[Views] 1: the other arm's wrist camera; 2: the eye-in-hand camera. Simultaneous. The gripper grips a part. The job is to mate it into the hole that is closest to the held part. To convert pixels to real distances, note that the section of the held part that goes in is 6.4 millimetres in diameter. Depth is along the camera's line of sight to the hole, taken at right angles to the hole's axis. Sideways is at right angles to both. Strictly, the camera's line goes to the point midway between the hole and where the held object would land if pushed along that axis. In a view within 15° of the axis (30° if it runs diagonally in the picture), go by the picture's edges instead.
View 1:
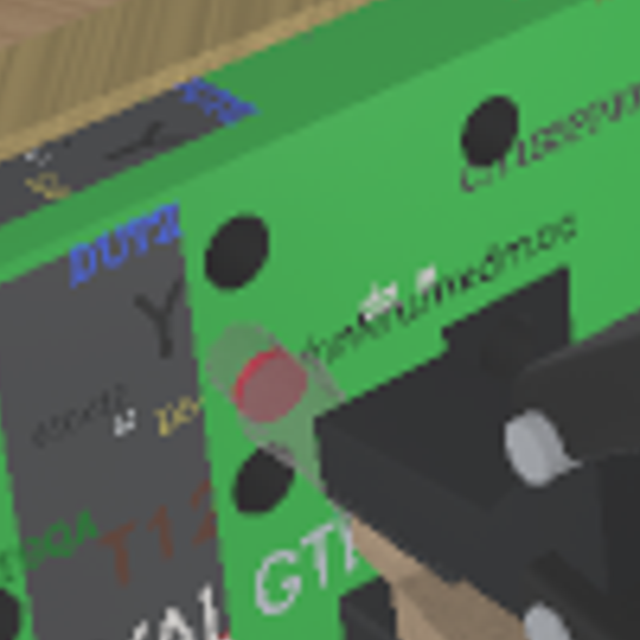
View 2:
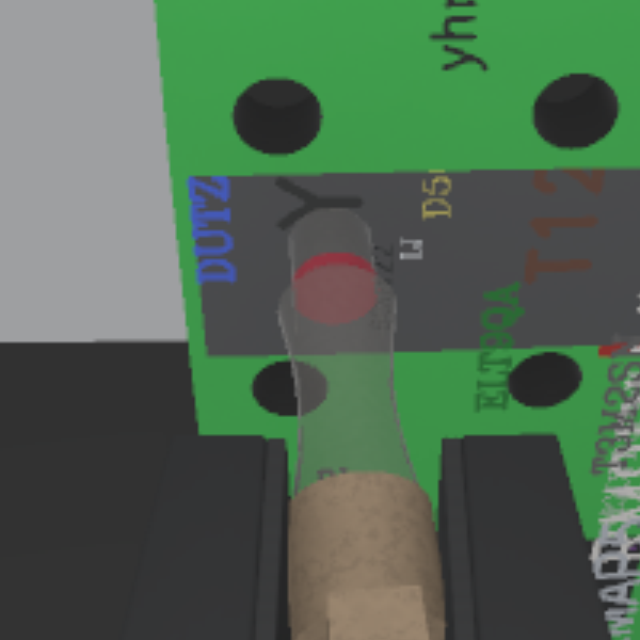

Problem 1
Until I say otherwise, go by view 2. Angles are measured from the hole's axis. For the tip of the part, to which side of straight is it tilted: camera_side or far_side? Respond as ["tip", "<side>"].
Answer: ["tip", "camera_side"]
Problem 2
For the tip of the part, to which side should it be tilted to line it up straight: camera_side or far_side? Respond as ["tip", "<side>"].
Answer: ["tip", "far_side"]
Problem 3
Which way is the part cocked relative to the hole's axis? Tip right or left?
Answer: Left
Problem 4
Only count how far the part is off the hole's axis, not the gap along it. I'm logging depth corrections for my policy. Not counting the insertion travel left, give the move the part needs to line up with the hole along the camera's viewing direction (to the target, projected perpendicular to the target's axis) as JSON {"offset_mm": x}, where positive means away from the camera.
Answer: {"offset_mm": -6}
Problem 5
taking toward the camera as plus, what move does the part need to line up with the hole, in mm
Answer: +6 mm
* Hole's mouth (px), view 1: [237, 252]
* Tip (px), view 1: [236, 354]
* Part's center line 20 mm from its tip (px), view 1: [357, 468]
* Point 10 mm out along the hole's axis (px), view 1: [304, 294]
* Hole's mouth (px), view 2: [277, 117]
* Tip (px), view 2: [330, 236]
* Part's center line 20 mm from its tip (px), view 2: [349, 435]
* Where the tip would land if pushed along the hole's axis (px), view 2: [328, 181]
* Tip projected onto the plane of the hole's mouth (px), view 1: [184, 319]
